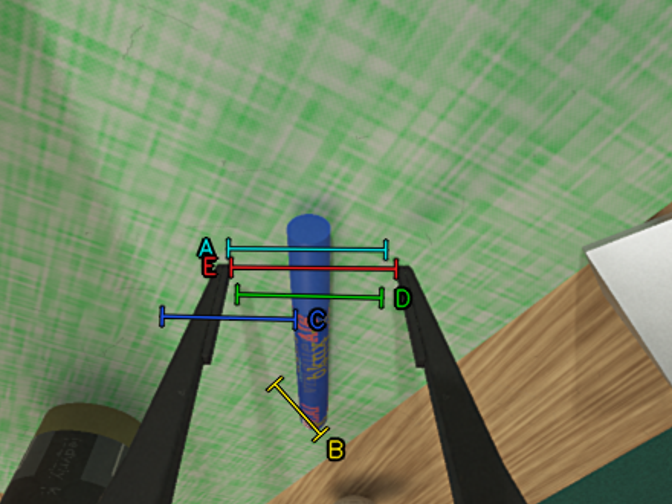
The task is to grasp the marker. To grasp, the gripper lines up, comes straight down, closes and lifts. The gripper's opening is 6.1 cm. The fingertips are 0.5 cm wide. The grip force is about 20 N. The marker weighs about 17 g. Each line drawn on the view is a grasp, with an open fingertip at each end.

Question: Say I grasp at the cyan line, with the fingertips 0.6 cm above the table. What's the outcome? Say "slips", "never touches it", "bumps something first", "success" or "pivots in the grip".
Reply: success
